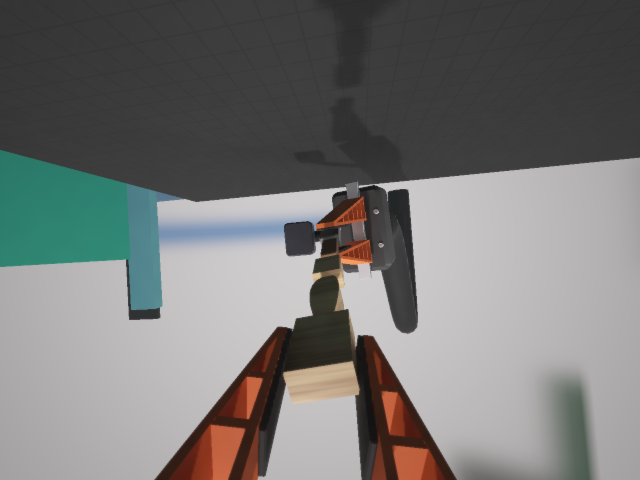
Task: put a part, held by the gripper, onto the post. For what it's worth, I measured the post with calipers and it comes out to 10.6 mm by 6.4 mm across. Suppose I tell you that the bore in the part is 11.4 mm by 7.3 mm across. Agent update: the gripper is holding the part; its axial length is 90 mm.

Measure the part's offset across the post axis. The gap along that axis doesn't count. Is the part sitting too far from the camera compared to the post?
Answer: No
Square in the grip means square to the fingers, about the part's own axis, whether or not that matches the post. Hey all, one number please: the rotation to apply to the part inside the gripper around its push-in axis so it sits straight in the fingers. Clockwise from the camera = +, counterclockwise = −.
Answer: 18°
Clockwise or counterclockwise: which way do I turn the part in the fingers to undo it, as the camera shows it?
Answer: clockwise
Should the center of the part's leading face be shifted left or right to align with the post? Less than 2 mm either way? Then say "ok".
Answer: ok
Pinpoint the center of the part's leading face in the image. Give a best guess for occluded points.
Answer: [329, 264]
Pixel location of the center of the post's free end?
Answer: [329, 257]
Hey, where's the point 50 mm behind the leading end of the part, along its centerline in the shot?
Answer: [326, 309]
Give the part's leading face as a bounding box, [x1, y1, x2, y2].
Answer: [314, 253, 343, 275]
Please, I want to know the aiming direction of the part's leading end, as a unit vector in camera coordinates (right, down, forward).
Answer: [0.06, -0.28, 0.96]
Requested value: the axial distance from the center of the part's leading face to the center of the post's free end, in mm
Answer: 18 mm
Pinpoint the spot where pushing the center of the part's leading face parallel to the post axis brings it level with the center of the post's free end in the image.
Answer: [330, 254]
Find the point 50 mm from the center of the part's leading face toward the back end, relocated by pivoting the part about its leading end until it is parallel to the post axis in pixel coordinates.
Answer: [326, 309]
